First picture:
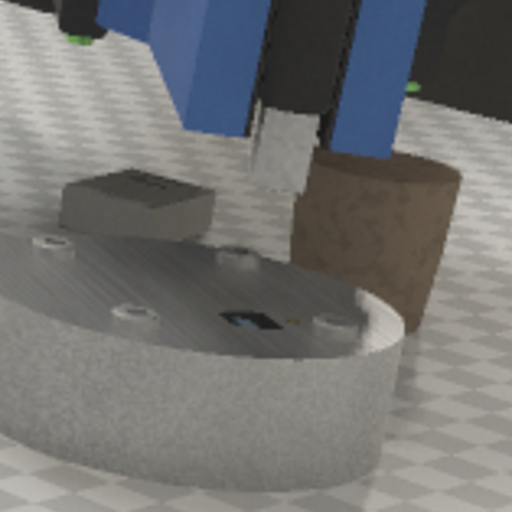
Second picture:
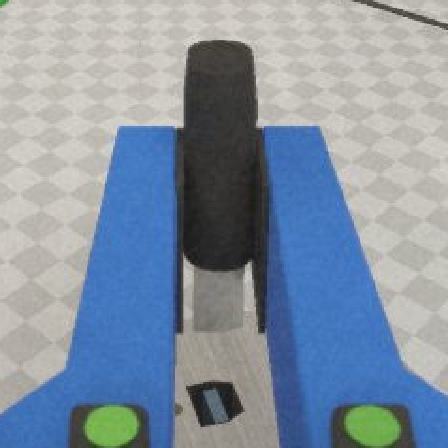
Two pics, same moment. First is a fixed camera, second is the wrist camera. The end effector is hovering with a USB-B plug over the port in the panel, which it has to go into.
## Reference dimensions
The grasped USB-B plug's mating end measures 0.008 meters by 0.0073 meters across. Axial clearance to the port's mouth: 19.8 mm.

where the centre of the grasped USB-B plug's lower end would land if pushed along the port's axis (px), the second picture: [213, 414]
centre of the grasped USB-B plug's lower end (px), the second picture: [217, 315]
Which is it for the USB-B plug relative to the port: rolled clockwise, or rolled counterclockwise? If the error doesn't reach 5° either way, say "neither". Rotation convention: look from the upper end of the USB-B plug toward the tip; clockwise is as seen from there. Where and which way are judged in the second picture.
clockwise
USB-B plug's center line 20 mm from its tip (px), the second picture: [218, 198]
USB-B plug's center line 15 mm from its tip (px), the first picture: [295, 81]
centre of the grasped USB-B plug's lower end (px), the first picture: [274, 183]
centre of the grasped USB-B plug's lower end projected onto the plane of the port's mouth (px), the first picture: [251, 315]
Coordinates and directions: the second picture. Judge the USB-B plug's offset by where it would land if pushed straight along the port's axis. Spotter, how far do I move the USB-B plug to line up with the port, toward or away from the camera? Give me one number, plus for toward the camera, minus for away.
-3 mm
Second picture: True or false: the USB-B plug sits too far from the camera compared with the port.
False
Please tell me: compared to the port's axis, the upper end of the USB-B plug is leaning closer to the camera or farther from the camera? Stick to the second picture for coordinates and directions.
farther
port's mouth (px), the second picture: [215, 401]
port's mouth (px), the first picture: [249, 320]
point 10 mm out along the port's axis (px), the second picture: [218, 353]
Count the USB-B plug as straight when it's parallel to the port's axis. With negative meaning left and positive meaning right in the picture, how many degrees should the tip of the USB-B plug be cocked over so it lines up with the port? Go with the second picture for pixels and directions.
-1.6°
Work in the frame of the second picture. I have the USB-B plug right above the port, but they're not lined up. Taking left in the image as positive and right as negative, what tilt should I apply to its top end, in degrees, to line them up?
-1.6°
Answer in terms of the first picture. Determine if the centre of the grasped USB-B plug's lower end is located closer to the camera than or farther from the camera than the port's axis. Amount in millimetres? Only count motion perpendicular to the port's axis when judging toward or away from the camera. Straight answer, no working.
3 mm farther
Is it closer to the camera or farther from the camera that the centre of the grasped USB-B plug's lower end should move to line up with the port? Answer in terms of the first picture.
closer
